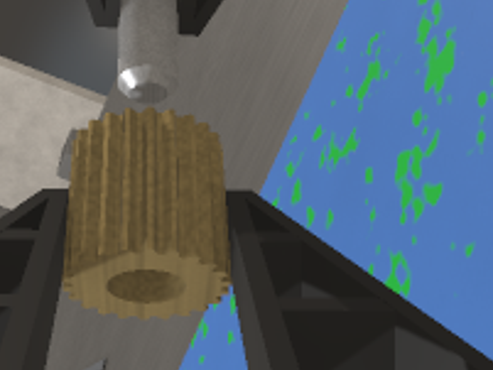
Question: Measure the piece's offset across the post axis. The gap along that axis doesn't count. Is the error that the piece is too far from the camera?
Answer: Yes

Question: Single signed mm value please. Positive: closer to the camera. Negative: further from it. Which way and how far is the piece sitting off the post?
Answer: -3.5
